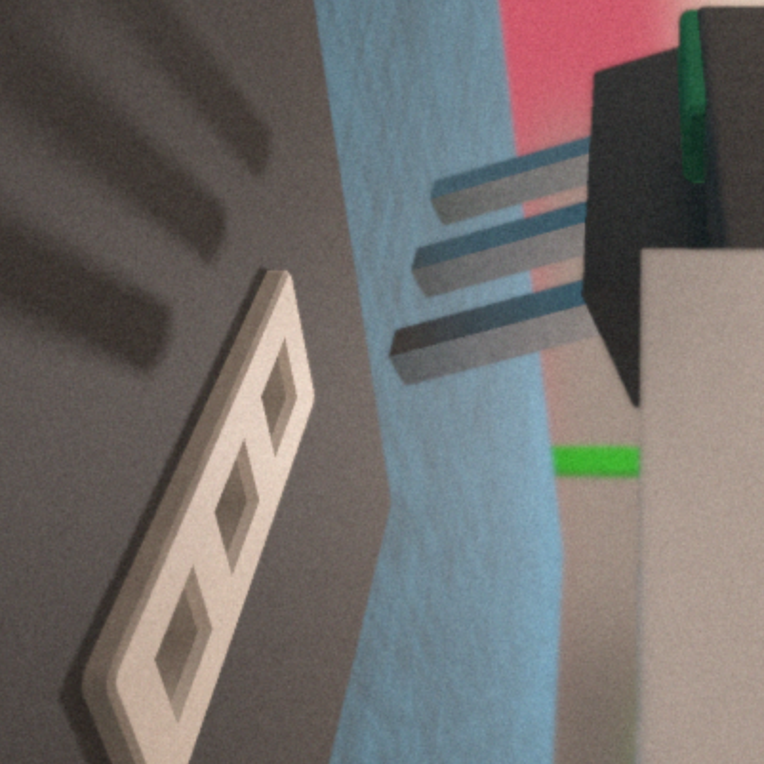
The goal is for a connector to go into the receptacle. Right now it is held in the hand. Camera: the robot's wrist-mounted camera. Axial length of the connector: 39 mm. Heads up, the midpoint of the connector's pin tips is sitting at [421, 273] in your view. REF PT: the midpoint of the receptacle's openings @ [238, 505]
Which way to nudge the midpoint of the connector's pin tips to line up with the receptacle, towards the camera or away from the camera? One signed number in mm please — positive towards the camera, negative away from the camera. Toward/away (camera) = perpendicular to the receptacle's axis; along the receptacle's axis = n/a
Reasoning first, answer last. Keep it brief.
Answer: Leading end at [421, 273], receptacle at [238, 505]
Gap along the axis ≈ 10.4 mm
Pushed straight in, it lands at [315, 272]
Its miss has a component of 58.8 px away from the camera
Scale that way ≈ 3.49 px/mm
Offset = 58.8 / 3.49 = 16.8 mm
Answer: 16.8

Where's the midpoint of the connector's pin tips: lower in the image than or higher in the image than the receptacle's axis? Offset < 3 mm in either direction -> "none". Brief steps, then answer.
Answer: Leading end at [421, 273], receptacle at [238, 505]
Gap along the axis ≈ 10.4 mm
Pushed straight in, it lands at [315, 272]
Its miss has a component of 232.3 px up in the image
Scale that way ≈ 11.61 px/mm
Offset = 232.3 / 11.61 = 20.0 mm
Answer: Higher

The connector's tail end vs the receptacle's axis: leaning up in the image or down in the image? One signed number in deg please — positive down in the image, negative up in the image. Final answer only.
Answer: -14

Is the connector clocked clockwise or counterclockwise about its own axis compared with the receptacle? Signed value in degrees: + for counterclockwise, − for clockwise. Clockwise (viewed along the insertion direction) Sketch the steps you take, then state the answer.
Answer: Across its leading end, its midline runs from [413, 259] to [428, 286]
Matched to the receptacle, that would run from [413, 259] to [428, 286]
So it's rolled about 0°
Answer: 0

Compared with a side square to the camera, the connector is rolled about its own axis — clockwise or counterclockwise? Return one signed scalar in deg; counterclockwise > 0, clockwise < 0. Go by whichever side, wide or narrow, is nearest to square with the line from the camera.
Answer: 34

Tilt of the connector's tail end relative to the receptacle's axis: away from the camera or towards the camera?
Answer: Towards

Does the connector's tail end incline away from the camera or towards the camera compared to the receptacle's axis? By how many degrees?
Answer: Towards, 13°

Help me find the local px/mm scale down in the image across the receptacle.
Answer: 13.3

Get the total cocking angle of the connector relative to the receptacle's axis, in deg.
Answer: 19°
